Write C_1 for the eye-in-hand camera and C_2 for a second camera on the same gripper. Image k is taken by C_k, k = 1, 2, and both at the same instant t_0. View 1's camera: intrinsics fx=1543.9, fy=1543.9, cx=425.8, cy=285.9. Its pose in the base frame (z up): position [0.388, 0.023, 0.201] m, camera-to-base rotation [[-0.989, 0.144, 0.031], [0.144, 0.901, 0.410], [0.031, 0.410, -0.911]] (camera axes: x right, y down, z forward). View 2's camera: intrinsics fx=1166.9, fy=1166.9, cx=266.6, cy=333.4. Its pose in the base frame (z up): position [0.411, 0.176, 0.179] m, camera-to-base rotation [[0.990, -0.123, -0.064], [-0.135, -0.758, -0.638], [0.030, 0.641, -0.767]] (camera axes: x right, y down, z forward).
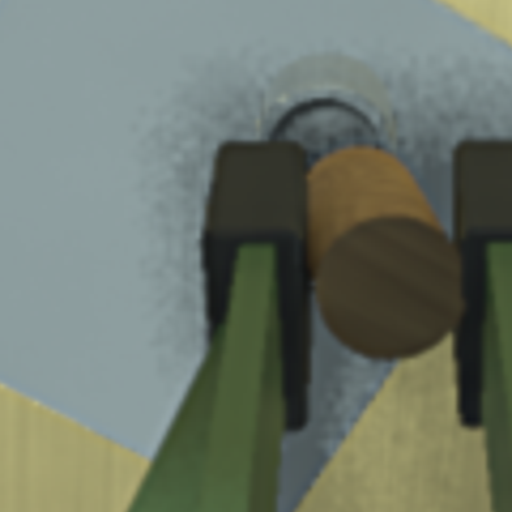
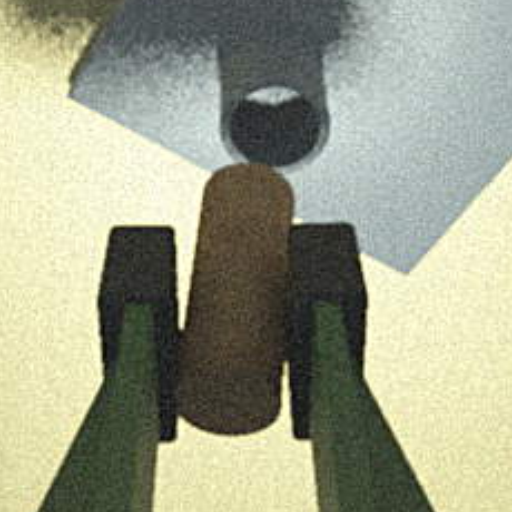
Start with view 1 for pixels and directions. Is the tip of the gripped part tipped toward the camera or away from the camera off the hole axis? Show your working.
If it were straight, the gripped part would be seen about 21° from end-on
It's seen about 12° from end-on
Its rear end leans 21 - 12 = 9° toward the camera, so its tip points away from the camera
Answer: away

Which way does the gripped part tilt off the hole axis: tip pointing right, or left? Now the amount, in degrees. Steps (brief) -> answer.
Tip at [359, 206]
30 mm back along its center line: [384, 270]
If it were straight, that would be at [357, 321]
The difference has a component of 23.9 px right
At about 10.6 px/mm, that's 23.9 / 10.6 = 2.3 mm
Its rear end leans asin(2.3 / 30) = 4° that way, so its tip points left
Answer: 4 degrees left

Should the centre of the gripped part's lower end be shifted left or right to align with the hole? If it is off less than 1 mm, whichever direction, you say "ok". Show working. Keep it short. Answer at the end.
Tip at [359, 206], hole at [324, 153]
Gap along the axis ≈ 19.1 mm
Pushed straight in, it lands at [361, 150]
Its miss has a component of 36.4 px right
Scale that way ≈ 8.09 px/mm
Offset = 36.4 / 8.09 = 4.5 mm
Answer: left
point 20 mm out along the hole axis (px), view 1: [319, 212]
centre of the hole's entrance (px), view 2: [275, 129]
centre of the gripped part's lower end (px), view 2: [248, 198]
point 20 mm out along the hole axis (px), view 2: [280, 200]
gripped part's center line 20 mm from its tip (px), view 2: [237, 301]
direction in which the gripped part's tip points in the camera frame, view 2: [0.06, -0.76, 0.65]
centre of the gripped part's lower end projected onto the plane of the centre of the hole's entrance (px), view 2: [246, 131]
